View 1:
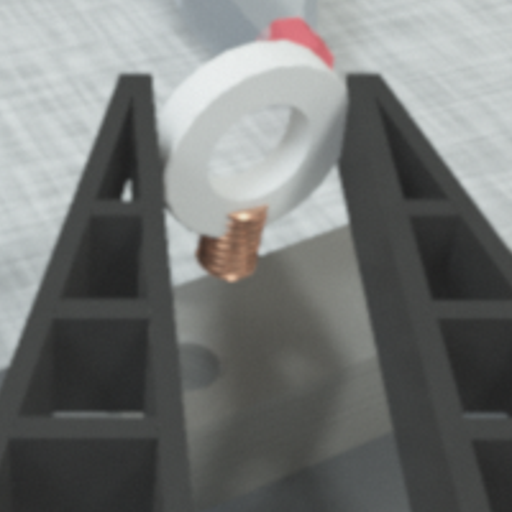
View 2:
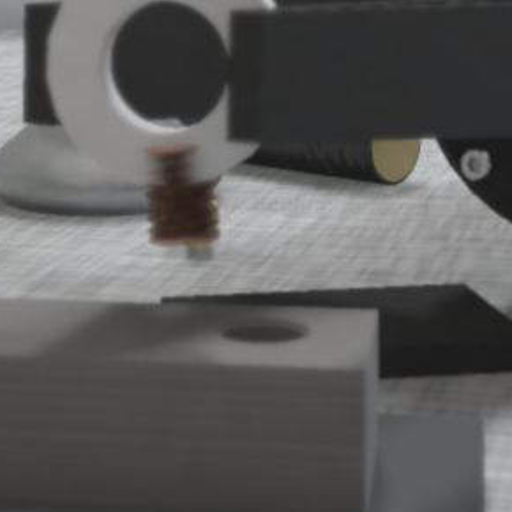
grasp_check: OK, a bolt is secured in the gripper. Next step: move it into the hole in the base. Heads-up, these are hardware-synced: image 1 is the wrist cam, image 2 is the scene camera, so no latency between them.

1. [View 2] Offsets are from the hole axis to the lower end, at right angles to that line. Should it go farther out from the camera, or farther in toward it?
Farther out from the camera, 2.8 mm.

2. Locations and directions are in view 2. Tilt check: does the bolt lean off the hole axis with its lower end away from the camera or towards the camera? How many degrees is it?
towards, 4.2°

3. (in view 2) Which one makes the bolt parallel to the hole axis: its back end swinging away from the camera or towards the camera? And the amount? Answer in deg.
towards, 4.2°

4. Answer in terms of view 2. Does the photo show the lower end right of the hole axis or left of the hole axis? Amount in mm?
left, 8.2 mm

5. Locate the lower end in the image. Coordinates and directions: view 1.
(225, 260)

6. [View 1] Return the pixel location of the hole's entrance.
(185, 361)

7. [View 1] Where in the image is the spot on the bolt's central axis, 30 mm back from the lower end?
(266, 63)

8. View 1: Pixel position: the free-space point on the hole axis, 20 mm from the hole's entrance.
(191, 238)

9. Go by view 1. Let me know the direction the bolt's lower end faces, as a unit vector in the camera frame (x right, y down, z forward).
[-0.08, 0.81, 0.57]

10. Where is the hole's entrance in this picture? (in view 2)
(262, 330)

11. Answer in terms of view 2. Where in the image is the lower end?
(184, 240)

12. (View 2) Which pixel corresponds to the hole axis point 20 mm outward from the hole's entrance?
(261, 148)

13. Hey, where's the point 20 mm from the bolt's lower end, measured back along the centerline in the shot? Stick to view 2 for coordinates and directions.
(167, 53)

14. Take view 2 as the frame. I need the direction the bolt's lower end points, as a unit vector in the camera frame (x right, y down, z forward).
[0.10, 0.99, 0.06]

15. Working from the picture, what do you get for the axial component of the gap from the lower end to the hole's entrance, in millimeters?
10.7 mm

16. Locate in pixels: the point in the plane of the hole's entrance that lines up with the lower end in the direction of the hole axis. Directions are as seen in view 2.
(186, 337)

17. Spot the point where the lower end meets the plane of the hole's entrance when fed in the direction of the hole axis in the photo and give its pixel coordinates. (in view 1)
(221, 324)

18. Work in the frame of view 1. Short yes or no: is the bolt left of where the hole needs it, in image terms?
No
